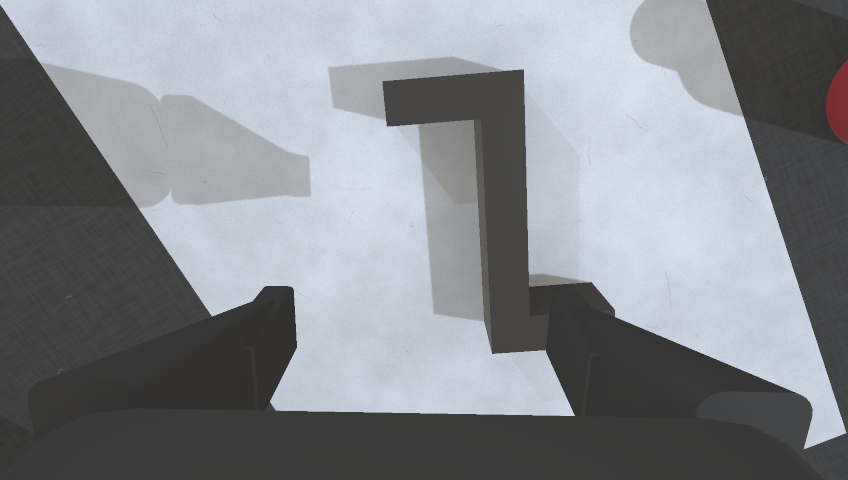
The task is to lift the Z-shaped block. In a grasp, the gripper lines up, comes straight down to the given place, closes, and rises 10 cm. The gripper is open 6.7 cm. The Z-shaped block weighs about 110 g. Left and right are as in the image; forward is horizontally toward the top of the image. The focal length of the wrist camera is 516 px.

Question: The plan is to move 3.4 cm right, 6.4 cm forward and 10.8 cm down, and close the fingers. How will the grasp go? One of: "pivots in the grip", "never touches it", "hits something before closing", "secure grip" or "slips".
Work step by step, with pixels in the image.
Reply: Open fingertips: (425, 73) and (581, 76)
Their height above the table: 1.2 cm
Way in: a finger hits the Z-shaped block at (406, 79).
Answer: hits something before closing
